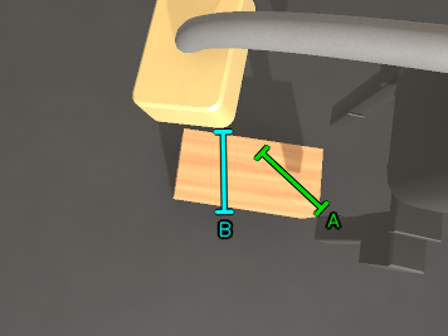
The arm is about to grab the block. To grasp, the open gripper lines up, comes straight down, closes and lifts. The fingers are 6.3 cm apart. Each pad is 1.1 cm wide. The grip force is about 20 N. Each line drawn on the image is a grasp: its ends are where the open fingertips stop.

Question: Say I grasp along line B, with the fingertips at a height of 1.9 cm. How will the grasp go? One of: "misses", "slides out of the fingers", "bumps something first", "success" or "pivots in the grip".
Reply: success
